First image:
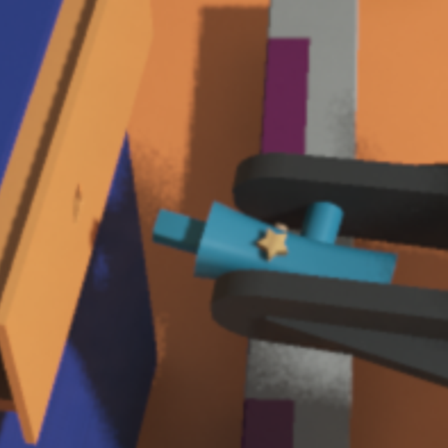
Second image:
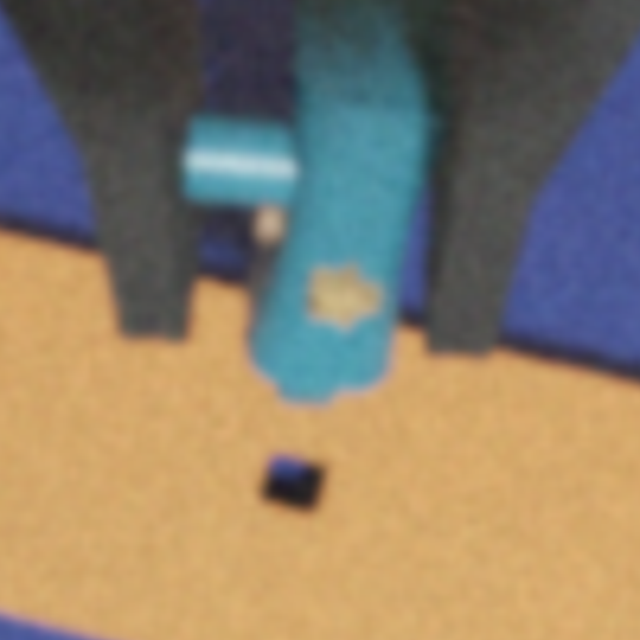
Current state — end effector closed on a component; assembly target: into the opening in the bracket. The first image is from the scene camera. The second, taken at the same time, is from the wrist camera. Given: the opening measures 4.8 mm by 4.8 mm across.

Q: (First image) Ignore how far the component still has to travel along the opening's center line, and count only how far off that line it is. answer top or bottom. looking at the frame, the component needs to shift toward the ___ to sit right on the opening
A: top
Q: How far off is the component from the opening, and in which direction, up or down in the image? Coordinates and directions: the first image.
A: 1.8 mm down
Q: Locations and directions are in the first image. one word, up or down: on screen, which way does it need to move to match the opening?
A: up
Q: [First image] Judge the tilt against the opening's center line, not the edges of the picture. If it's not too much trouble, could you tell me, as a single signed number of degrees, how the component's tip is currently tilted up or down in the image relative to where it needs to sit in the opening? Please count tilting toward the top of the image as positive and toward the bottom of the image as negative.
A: +10°
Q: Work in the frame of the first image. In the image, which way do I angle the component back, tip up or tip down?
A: Tip down
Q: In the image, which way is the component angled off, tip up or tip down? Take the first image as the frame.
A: Tip up
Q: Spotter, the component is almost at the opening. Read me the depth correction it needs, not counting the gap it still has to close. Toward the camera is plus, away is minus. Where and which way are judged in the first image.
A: +2.1 mm
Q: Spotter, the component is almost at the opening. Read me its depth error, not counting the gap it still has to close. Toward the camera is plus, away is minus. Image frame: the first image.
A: -2.1 mm
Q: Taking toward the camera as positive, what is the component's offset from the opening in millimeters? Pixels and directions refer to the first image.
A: -2.1 mm
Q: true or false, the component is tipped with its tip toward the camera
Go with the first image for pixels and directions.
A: true
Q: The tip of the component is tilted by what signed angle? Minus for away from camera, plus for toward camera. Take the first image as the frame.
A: +6°
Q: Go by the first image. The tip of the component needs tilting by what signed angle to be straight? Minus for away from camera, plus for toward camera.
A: -6°
